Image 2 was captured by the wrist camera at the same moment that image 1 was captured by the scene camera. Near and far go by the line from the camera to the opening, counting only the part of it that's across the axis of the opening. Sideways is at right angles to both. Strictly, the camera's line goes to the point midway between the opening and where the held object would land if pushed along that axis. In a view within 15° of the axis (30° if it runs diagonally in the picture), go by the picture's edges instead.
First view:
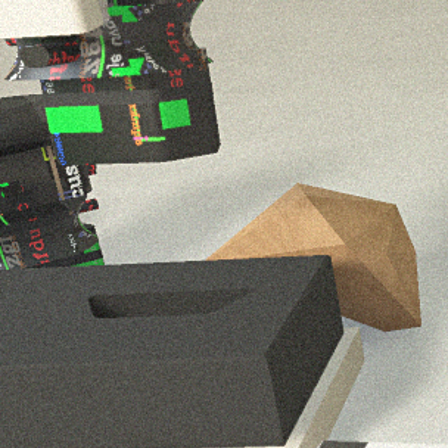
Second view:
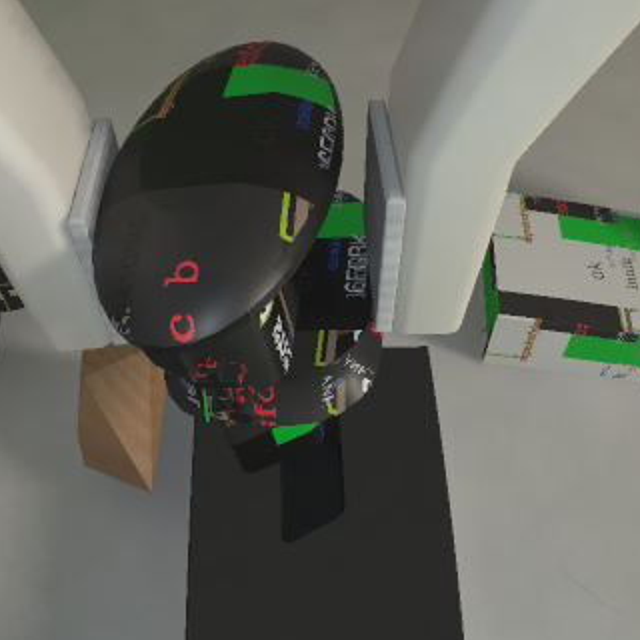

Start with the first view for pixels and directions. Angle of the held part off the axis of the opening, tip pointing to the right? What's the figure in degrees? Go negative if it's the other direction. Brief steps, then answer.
Tip at [127, 159]
20 mm back along its center line: [109, 57]
If it were straight, that would be at [103, 60]
The difference has a component of 6.3 px to the right
At about 5.27 px/mm, that's 6.3 / 5.27 = 1.2 mm
Its upper end leans asin(1.2 / 20) = 3° that way, so its tip points to the left
=> -3
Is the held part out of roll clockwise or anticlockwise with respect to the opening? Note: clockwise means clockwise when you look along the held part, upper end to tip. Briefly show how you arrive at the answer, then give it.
Across its tip, its midline runs from [52, 161] to [204, 156]
Matched to the opening, that would run from [46, 163] to [209, 154]
So it's rolled about 9° clockwise
=> clockwise
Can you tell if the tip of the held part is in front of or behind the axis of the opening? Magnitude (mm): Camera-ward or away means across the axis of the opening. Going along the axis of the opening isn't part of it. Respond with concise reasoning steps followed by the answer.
The first view: tip at [127, 159], opening at [162, 303]
The second view: tip at [295, 385], opening at [311, 461]
Let g be the gap along the axis, d the offset away from the first view's camera, and s the offset to the right in the first view
s ≈ 0.0 mm
In the first view it looks 30.0 mm out along the axis: 0.94 g + 0.35 d = 30.0
In the second view it looks -2.5 mm across the axis (right is positive): -0.91 d - 0.41 s = -2.5
Solving: g = 30.9 mm, d = 2.7 mm
=> behind, 2.7 mm
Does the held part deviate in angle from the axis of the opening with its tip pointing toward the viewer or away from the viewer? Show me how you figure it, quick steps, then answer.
Tip at [127, 159]
20 mm back along its center line: [109, 57]
If it were straight, that would be at [103, 60]
The difference has a component of 2.6 px away from the viewer
At about 0.99 px/mm, that's 2.6 / 0.99 = 2.6 mm
Its upper end leans asin(2.6 / 20) = 7° that way, so its tip points toward the viewer
=> toward
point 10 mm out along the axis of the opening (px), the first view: [152, 259]
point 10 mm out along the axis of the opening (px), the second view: [310, 438]
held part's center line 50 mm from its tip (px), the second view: [221, 162]
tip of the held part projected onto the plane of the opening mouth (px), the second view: [299, 466]
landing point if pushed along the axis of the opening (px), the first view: [161, 299]
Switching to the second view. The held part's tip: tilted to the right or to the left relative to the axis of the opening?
right
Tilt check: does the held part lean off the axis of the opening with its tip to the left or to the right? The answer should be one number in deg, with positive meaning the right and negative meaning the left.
+8
